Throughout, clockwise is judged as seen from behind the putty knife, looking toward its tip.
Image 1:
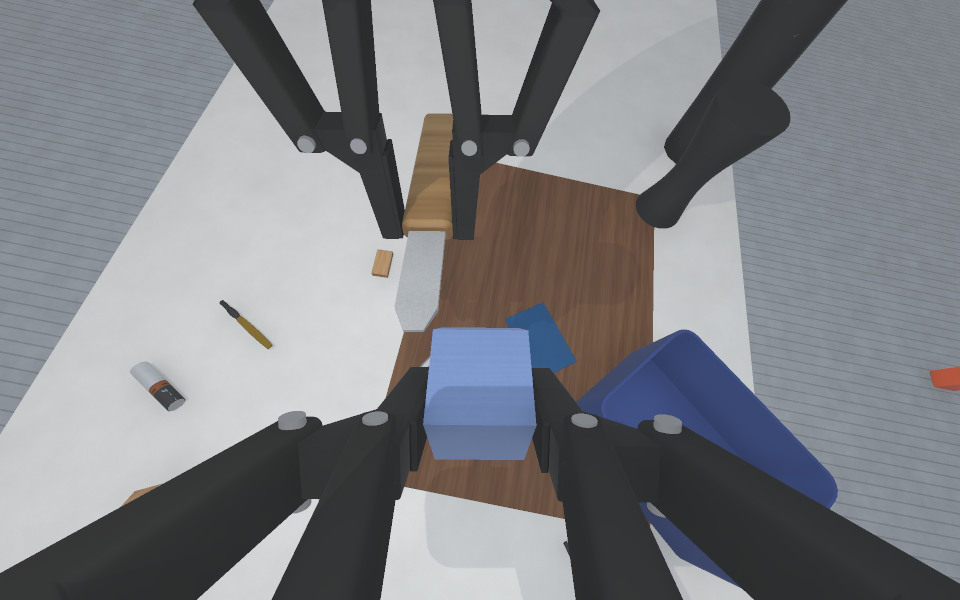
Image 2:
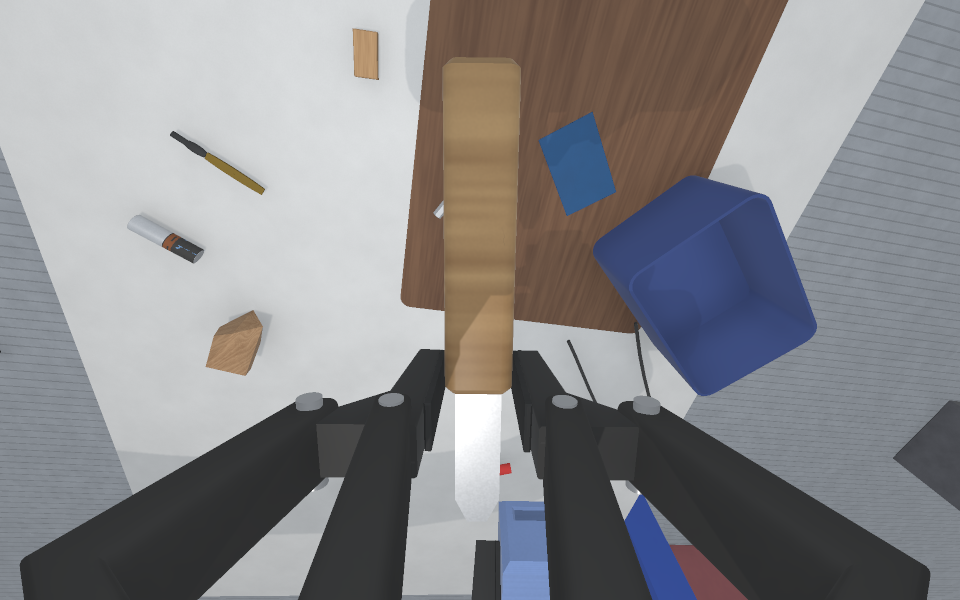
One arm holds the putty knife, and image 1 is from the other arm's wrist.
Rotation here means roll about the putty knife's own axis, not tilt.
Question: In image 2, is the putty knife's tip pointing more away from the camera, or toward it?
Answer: Away
